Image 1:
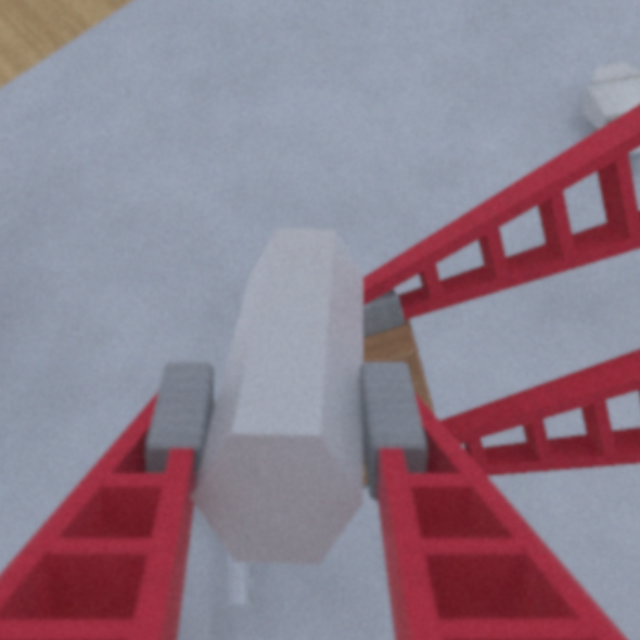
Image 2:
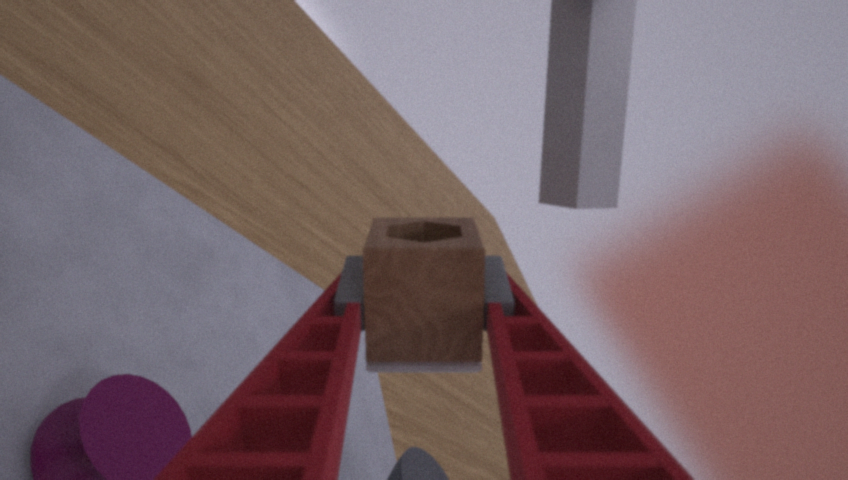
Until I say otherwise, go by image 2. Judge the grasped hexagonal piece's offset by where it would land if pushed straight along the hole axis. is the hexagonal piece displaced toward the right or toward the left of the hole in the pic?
toward the right
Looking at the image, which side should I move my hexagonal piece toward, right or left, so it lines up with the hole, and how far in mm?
Left, 32.9 mm
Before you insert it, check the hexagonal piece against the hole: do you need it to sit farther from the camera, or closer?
Closer
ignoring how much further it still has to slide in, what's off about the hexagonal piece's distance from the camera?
it's too far
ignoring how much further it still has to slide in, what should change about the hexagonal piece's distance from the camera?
make it closer
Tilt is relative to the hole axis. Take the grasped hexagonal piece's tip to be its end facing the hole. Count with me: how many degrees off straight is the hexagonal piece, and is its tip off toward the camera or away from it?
2.4 degrees, toward the camera.
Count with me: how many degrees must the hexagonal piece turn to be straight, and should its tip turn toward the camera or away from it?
2.4 degrees, away from the camera.
